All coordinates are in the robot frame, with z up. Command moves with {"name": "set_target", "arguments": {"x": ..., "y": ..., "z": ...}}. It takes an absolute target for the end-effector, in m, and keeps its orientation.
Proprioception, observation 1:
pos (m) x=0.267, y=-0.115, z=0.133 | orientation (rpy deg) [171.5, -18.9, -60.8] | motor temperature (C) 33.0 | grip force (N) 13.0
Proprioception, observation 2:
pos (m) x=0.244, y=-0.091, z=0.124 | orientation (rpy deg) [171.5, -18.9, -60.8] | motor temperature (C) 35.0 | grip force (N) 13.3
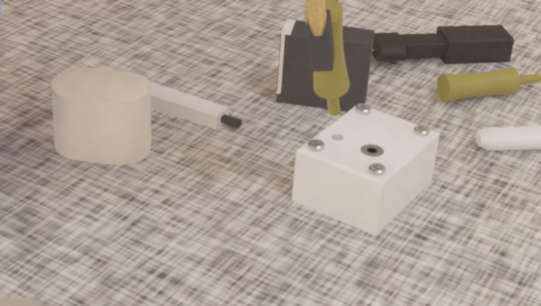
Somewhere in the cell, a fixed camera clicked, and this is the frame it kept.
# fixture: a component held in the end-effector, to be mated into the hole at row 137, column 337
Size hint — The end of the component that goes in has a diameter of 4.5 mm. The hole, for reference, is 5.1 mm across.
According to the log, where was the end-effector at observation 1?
x=0.267, y=-0.115, z=0.133

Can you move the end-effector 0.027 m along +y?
{"name": "set_target", "arguments": {"x": 0.244, "y": -0.064, "z": 0.124}}

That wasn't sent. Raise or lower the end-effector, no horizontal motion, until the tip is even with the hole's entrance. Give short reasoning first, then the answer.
Now at x=0.244, y=-0.091, z=0.124
Move by x=0.000, y=0.000, z=-0.014
x: 0.244 + 0.000 = 0.244
y: -0.091 + 0.000 = -0.091
z: 0.124 - 0.014 = 0.110
So: {"name": "set_target", "arguments": {"x": 0.244, "y": -0.091, "z": 0.110}}
